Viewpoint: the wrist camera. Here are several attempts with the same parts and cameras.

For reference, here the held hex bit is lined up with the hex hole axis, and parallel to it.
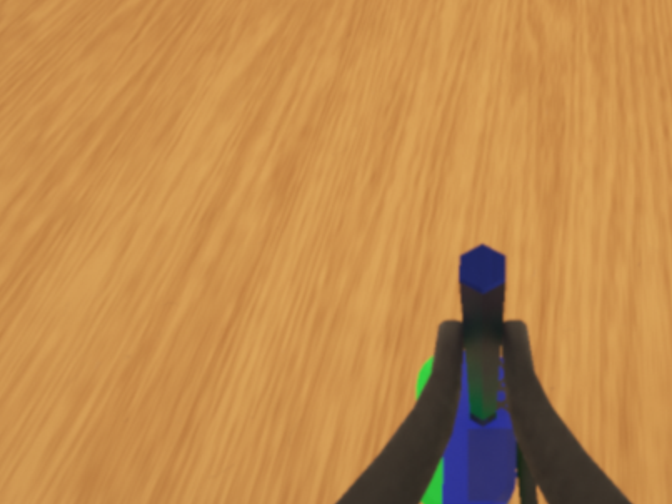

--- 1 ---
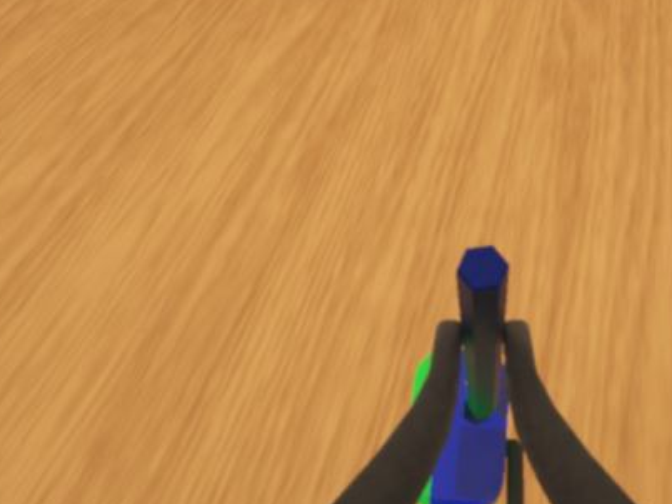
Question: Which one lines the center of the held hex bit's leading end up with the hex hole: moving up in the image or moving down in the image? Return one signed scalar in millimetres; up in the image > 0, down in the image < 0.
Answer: 0.9

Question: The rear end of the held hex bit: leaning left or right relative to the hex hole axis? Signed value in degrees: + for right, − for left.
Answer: 0

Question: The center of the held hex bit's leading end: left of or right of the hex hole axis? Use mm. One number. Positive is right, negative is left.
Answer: 1.4
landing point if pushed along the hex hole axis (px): [483, 414]
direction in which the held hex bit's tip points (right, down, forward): [0.00, 0.45, 0.89]
